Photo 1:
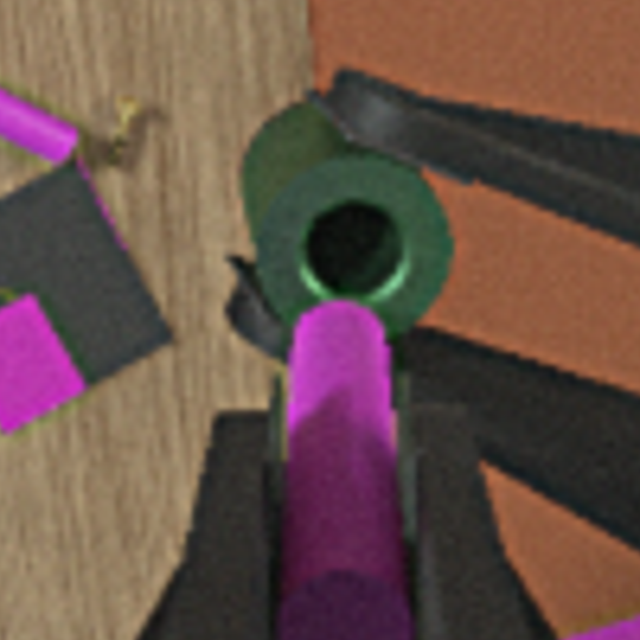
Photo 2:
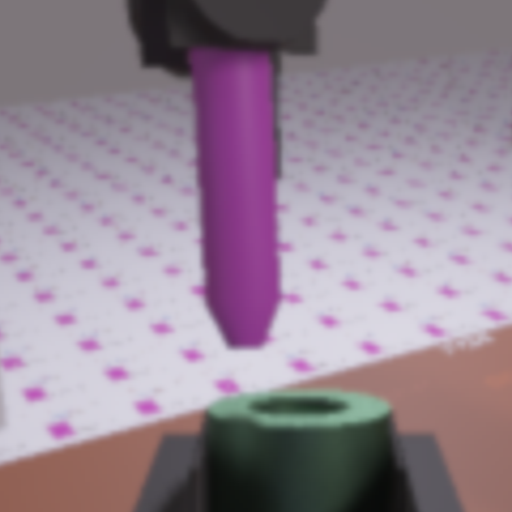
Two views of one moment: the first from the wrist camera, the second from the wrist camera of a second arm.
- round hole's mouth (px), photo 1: [355, 252]
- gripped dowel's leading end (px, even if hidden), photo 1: [338, 324]
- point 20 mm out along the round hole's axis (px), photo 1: [379, 310]
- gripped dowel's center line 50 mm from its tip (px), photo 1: [343, 540]
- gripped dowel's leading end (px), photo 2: [245, 349]
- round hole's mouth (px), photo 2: [298, 405]
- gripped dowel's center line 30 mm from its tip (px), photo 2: [233, 120]
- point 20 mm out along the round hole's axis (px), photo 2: [298, 252]
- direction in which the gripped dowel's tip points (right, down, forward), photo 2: [0.06, 1.00, -0.05]
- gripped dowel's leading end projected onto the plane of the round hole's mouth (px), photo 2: [246, 406]
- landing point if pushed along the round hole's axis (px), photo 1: [331, 302]
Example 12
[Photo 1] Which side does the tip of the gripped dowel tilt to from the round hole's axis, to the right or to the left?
right
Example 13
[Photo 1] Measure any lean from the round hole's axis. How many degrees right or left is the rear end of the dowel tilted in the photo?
6° left.
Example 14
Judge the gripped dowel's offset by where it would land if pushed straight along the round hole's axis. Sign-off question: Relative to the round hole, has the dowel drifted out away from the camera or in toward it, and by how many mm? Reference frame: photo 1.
Out away from the camera, 4.9 mm
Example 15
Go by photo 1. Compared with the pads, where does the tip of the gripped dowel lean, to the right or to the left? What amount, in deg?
0°
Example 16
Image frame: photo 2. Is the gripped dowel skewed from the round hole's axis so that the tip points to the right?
yes
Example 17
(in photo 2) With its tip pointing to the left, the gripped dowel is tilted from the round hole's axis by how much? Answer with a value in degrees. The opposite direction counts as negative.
-3
